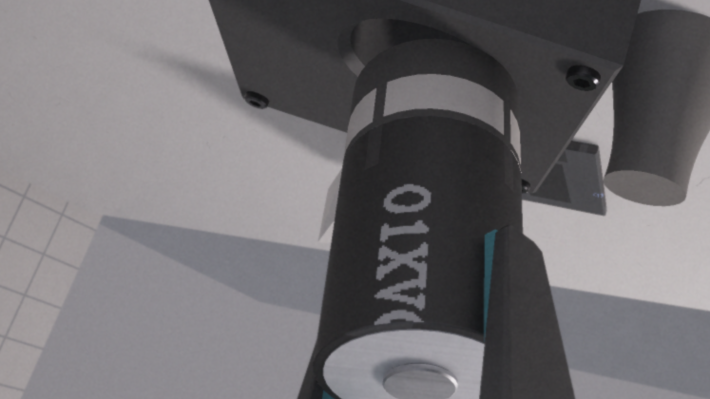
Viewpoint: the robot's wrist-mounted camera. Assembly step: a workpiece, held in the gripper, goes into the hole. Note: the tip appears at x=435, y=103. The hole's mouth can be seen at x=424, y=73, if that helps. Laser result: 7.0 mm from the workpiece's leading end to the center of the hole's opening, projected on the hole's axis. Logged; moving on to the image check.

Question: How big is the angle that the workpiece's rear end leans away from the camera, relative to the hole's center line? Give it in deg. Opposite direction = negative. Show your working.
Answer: If it were straight, the workpiece would be seen about 66° from end-on
It's seen about 43° from end-on
Its rear end leans 66 - 43 = 23° towards the camera, so its tip points away from the camera
So: -23
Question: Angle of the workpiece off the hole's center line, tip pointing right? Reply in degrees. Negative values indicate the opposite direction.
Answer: -10
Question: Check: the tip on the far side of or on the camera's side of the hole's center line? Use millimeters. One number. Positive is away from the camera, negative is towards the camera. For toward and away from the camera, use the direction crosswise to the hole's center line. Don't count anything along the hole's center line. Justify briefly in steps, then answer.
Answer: Tip at x=435, y=103, hole at x=424, y=73
Gap along the axis ≈ 7.0 mm
Pushed straight in, it lands at x=446, y=73
Its miss has a component of 7.2 px towards the camera
Scale that way ≈ 2.21 px/mm
Offset = 7.2 / 2.21 = 3.3 mm
So: -3.3
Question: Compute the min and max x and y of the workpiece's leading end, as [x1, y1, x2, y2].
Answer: [353, 37, 517, 159]
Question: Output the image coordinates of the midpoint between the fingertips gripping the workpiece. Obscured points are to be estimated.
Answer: x=424, y=283
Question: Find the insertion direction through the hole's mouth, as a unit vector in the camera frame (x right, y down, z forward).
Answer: [0.29, -0.92, 0.27]
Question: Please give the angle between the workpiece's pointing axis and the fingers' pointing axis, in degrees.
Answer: 0 degrees
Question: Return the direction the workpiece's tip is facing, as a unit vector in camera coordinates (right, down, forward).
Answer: [0.03, -0.79, 0.61]
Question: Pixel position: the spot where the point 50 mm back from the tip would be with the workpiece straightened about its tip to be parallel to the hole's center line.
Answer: x=355, y=342
